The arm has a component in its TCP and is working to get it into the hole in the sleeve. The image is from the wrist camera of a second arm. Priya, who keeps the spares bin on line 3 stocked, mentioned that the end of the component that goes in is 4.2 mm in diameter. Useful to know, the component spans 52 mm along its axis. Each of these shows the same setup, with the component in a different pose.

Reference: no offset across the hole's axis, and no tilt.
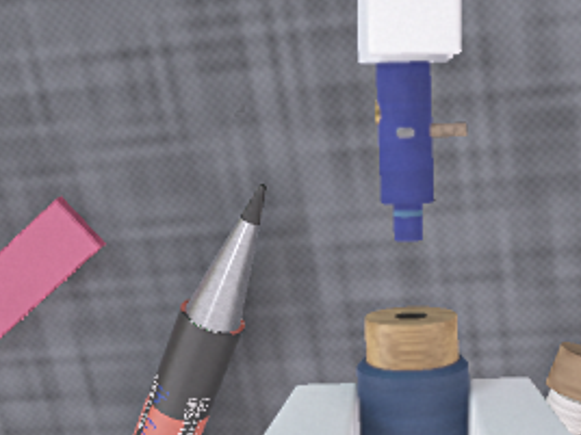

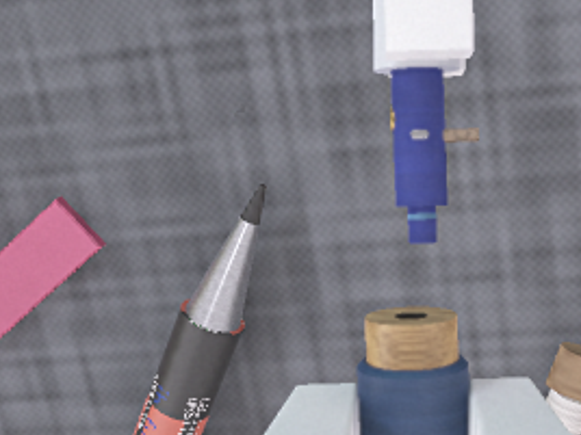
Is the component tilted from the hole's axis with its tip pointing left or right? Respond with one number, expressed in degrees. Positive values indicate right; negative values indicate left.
0.3

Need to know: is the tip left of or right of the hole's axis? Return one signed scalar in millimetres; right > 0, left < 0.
2.1

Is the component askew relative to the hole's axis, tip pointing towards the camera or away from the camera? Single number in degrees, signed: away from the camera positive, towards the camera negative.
-5.4

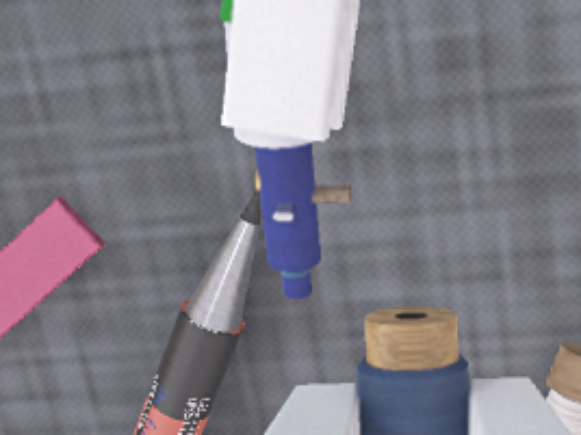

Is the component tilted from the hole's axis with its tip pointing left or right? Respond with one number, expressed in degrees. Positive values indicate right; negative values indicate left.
1.1

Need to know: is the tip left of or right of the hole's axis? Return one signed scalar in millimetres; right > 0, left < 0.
-16.4

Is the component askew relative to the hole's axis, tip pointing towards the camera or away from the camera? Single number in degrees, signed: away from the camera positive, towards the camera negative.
18.9

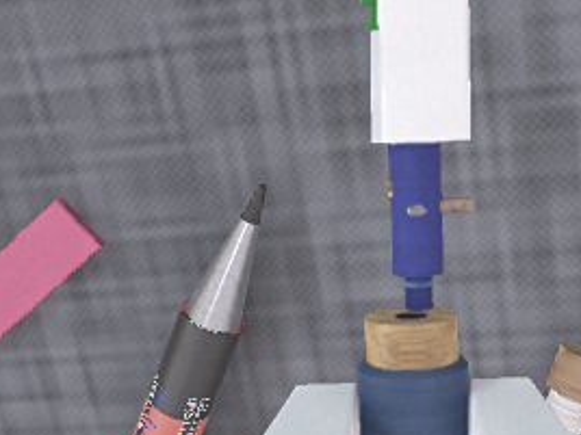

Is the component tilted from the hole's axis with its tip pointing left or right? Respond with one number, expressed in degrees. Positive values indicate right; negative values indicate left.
0.0

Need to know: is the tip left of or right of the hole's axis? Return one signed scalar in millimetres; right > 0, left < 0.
1.2

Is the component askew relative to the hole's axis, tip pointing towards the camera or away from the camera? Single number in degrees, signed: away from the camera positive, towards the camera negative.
0.0

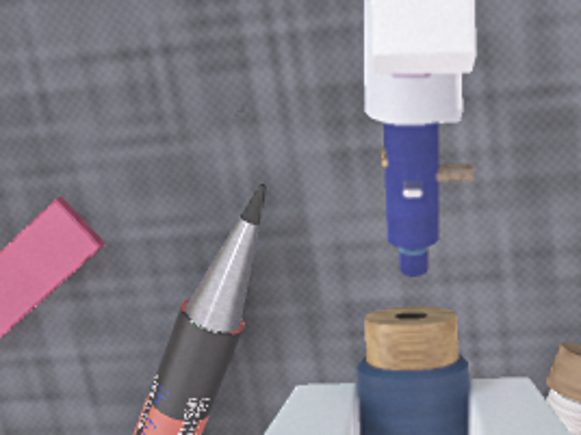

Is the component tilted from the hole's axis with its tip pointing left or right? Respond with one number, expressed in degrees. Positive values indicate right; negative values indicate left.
-0.6

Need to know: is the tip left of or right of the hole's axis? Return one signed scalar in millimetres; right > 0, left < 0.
0.6

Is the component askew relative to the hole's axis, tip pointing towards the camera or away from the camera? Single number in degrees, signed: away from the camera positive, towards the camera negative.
18.7

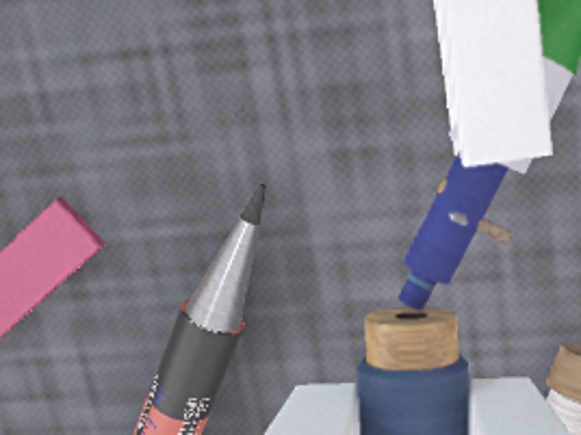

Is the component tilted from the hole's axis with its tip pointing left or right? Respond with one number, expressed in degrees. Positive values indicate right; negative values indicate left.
-28.2

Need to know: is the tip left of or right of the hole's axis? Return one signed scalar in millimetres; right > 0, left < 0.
-0.1

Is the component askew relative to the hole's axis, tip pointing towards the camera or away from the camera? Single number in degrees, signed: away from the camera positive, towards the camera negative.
2.3

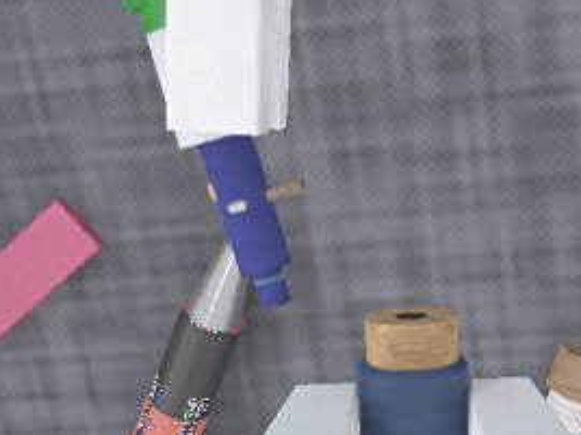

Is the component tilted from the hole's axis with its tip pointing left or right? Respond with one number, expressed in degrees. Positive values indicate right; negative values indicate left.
14.1

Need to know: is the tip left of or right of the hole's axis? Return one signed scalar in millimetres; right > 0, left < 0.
-19.3

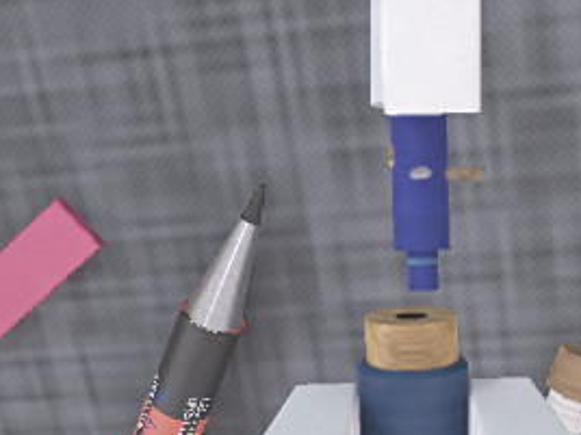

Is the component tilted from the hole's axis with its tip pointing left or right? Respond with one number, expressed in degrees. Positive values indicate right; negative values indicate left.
0.1

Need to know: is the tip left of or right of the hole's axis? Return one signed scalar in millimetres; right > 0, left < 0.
1.8

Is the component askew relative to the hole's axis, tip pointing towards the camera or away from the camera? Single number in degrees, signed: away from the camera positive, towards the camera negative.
-7.2
